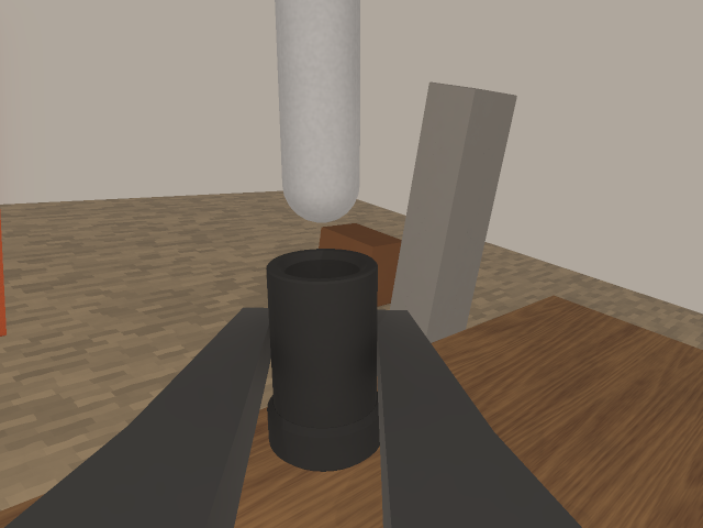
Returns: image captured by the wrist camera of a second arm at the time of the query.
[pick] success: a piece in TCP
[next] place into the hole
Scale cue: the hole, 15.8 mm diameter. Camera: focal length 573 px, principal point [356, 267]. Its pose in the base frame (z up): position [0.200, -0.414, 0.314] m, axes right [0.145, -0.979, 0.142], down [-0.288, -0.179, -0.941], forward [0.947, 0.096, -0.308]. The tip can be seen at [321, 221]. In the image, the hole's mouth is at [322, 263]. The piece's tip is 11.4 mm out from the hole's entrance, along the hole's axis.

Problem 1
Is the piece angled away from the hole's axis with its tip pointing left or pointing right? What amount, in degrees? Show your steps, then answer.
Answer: Tip at [321, 221]
30 mm back along its center line: [318, 48]
If it were straight, that would be at [317, 48]
The difference has a component of 0.6 px right
At about 5.89 px/mm, that's 0.6 / 5.89 = 0.1 mm
Its rear end leans asin(0.1 / 30) = 0° that way
So: 0 deg
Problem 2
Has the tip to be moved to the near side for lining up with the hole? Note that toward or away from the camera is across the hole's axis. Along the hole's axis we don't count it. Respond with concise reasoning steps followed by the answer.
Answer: Tip at [321, 221], hole at [322, 263]
Gap along the axis ≈ 11.4 mm
Pushed straight in, it lands at [323, 279]
Its miss has a component of 15.6 px to the near side
Scale that way ≈ 1.58 px/mm
Offset = 15.6 / 1.58 = 9.9 mm
So: no
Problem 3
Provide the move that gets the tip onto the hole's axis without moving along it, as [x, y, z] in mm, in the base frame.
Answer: [9.6, 2.2, -0.1]
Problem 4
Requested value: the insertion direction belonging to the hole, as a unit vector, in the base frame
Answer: [0.02, -0.14, -0.99]
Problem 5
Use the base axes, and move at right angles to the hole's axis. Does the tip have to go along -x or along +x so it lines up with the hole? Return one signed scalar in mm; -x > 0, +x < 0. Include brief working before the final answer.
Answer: Move right ≈ -0.2 mm, along [0.21, -0.97, 0.15]
Move to the far side ≈ 9.9 mm, along [0.98, 0.21, -0.01]
x: -0.2 × 0.21 + 9.9 × 0.98 = 9.7 mm
So: -9.7
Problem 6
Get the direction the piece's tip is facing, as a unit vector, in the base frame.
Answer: [0.01, -0.14, -0.99]
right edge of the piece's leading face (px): [329, 221]
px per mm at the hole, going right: 4.8
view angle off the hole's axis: 72 deg
